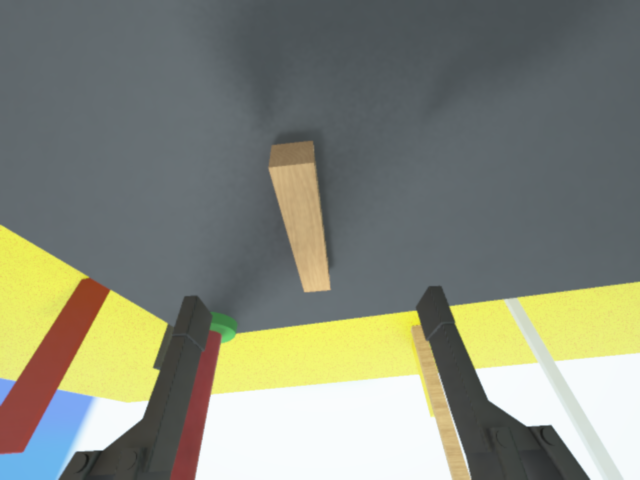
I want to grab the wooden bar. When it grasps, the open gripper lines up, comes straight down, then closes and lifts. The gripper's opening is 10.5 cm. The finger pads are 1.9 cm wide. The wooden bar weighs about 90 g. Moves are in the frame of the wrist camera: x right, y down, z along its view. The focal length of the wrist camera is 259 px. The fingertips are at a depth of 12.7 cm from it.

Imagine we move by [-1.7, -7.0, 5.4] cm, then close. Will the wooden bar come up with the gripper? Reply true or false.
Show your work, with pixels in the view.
Open fingertips: [216, 184] and [367, 180]
Their height above the table: 3.2 cm
Way in: clear.
Between the pads: nothing. They close 0.3 cm short of it.
Answer: false

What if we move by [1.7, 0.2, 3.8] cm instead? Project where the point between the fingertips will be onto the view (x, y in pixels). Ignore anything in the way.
[343, 290]

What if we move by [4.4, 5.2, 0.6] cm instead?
[401, 399]

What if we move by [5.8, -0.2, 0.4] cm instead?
[429, 295]

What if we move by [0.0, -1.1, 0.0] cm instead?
[314, 278]
